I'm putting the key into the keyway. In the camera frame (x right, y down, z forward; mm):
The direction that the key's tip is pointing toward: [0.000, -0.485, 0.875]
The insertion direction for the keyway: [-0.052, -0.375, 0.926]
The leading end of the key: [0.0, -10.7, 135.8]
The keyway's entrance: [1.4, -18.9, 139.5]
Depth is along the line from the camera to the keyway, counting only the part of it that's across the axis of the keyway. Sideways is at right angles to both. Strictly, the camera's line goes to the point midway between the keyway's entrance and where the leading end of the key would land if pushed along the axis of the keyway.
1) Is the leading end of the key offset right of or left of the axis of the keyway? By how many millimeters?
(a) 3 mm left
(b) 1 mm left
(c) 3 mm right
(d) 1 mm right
a

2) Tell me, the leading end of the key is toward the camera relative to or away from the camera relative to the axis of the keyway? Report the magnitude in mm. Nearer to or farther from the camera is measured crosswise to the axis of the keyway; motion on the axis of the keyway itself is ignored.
Away, 6 mm

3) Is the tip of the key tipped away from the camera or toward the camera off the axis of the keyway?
Toward

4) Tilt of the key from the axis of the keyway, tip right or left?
Right
